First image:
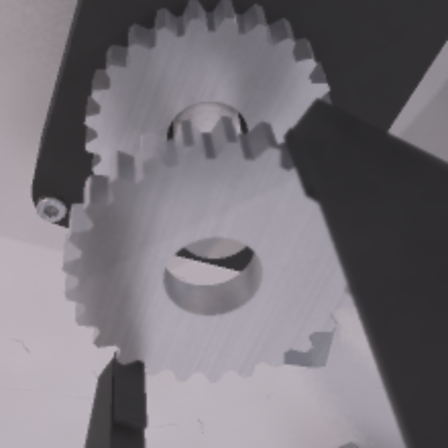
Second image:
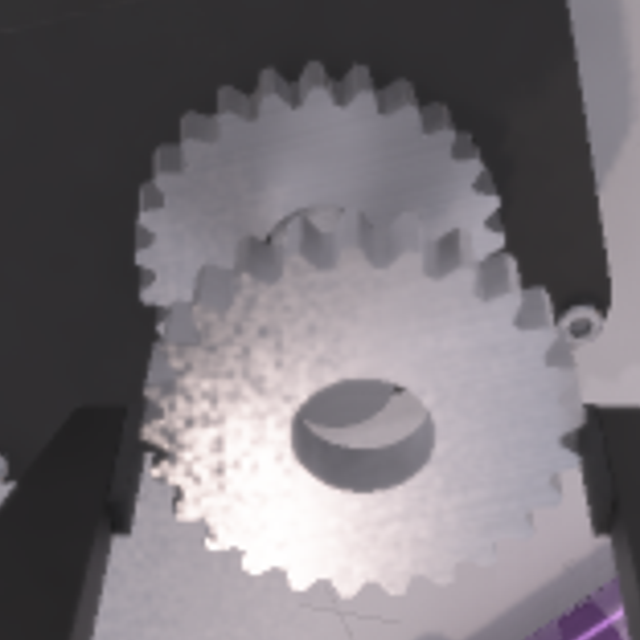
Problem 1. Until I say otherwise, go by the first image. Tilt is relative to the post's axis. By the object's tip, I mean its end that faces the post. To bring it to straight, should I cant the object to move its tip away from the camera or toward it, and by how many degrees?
Tip toward the camera, 5°
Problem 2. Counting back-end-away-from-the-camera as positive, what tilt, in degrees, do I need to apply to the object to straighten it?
5 degrees
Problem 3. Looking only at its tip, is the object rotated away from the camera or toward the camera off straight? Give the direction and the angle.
Away from the camera, 5°
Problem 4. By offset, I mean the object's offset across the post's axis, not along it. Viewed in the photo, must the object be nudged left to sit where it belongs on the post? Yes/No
No
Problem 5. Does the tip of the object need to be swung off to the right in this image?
Yes.
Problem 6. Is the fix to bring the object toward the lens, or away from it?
Toward the lens, 1.9 mm.
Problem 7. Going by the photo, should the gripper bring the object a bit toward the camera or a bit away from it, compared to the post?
A bit toward the camera, 1.9 mm.
